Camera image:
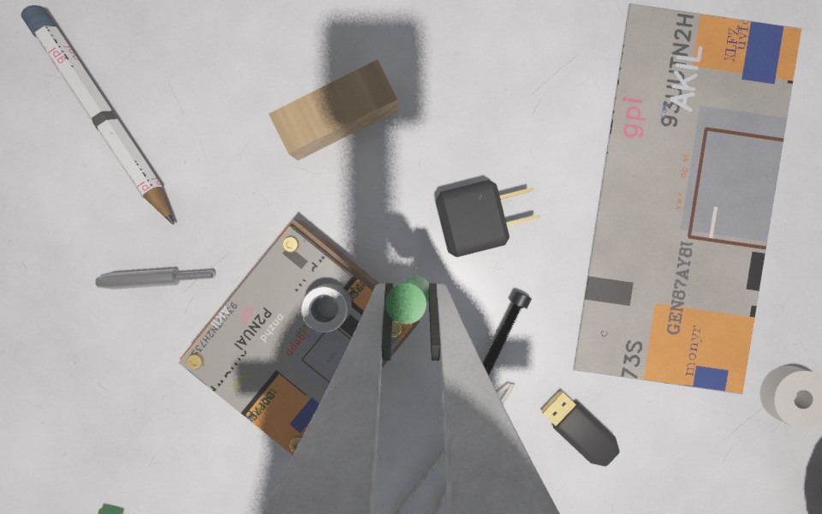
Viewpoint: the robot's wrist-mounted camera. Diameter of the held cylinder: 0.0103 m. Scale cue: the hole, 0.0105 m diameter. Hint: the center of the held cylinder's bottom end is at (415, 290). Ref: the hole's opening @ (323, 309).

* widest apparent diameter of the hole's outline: 27 px
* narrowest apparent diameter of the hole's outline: 26 px
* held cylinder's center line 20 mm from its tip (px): (411, 295)
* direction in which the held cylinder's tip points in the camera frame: [0.06, -0.01, 1.00]
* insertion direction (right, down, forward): [0.00, -0.03, 1.00]

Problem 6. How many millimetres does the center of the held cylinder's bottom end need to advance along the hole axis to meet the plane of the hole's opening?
Hard to tell when looking along the axis: probably 20 to 42 mm. A look from the side would settle it.
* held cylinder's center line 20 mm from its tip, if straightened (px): (415, 296)
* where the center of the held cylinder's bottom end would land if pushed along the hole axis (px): (414, 283)

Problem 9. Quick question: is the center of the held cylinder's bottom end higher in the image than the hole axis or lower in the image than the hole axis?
higher

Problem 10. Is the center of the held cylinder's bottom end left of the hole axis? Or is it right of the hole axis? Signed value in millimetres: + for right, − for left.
36

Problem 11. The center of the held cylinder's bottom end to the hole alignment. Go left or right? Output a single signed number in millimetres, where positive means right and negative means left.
-36

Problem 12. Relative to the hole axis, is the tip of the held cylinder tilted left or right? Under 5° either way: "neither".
neither

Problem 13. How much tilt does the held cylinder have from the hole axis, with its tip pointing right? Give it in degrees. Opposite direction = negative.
4

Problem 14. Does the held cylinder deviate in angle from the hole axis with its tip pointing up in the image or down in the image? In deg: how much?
1° down
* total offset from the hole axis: 37 mm
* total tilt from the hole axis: 4°
